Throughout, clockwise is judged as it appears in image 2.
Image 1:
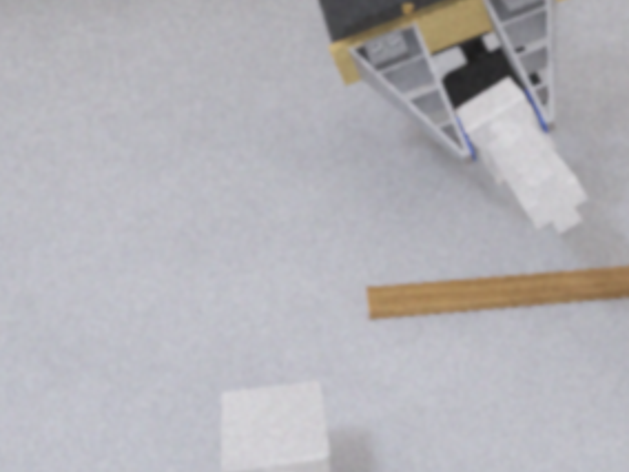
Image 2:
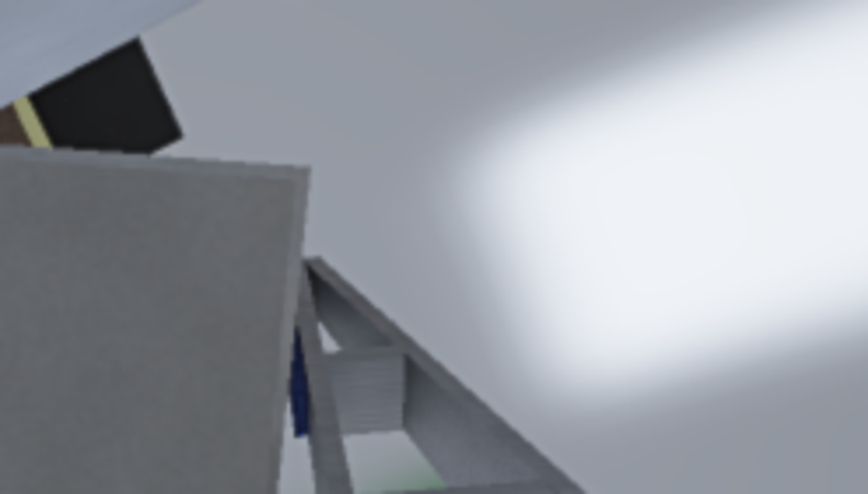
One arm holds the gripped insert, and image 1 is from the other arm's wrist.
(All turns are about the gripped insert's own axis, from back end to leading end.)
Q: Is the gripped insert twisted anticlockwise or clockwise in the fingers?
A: clockwise

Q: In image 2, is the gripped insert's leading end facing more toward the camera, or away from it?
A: away
